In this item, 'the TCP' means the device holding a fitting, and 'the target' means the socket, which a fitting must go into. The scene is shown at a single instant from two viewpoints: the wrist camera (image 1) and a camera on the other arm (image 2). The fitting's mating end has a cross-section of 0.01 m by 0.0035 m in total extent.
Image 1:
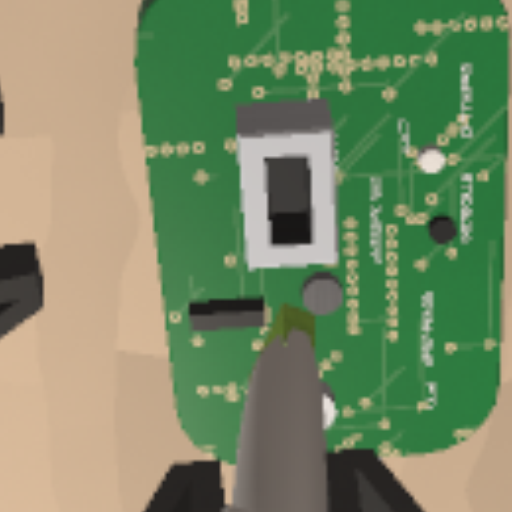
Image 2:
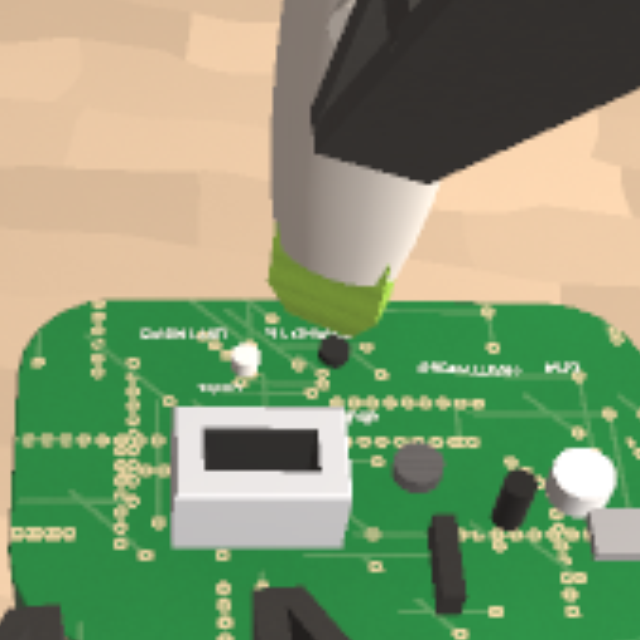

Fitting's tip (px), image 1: (281, 328)
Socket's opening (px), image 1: (289, 201)
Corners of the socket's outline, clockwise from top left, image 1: (266, 159), (307, 156), (312, 242), (272, 245)
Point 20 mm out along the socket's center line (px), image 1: (299, 279)
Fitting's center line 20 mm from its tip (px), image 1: (279, 433)
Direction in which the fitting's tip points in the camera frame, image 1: [-0.01, -0.55, 0.84]
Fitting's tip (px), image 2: (323, 316)
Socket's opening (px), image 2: (261, 449)
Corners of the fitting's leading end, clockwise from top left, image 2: (297, 295), (359, 320), (350, 338), (287, 313)
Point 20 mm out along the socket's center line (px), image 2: (278, 324)
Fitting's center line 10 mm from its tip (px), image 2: (337, 244)
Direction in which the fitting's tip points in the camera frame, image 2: [-0.05, 0.47, 0.88]
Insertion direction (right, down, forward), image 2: [-0.04, 0.53, 0.85]
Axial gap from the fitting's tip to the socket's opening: 24.0 mm
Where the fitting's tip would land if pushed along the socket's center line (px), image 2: (297, 469)
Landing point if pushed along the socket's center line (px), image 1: (271, 229)
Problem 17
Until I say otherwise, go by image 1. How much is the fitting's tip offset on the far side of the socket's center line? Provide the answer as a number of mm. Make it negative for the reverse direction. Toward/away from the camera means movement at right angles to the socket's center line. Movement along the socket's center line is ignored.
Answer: 3.4
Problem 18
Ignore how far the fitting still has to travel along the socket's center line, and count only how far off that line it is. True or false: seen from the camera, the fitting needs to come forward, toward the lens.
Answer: True
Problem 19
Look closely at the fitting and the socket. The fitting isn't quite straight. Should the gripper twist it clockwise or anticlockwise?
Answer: anticlockwise
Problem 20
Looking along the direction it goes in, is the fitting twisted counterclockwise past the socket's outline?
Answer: No.
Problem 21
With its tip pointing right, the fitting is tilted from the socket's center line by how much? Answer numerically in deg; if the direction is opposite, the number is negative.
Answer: 3
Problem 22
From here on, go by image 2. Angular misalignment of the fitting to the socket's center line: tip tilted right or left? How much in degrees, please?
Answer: 1° left
